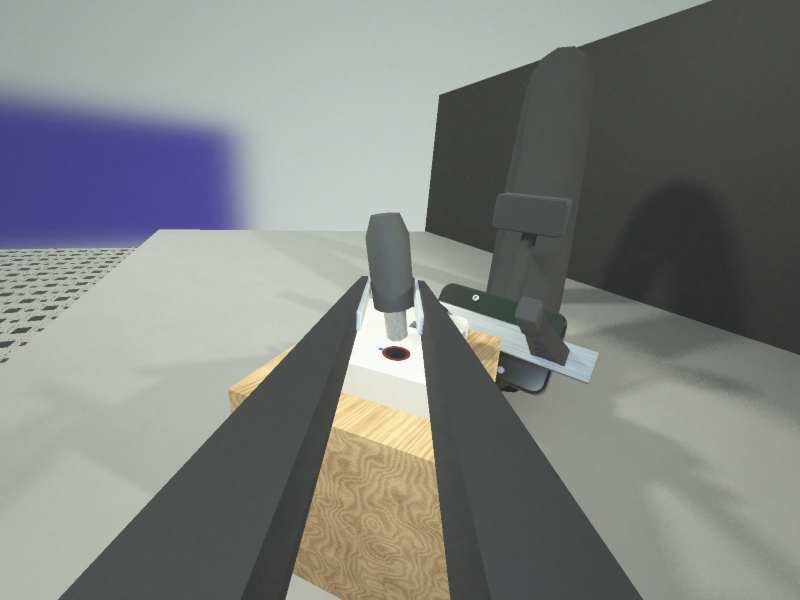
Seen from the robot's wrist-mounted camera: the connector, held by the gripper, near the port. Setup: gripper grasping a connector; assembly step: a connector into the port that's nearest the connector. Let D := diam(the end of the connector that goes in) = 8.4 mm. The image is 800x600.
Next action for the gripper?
Swing the connector's rear end 9 degrees right, pivoting on its tip. Shift the connector 10.8 mm away from the camera. Then slide it straight in.

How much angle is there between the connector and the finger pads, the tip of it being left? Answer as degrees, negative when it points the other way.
-9
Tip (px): [397, 338]
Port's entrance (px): [396, 353]
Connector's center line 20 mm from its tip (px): [392, 289]
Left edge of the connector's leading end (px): [389, 338]
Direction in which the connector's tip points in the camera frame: [0.08, 0.93, 0.36]
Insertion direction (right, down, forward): [-0.08, 0.93, 0.35]
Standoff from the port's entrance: 12.9 mm
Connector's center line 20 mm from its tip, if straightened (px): [401, 289]
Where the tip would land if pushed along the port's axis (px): [394, 366]
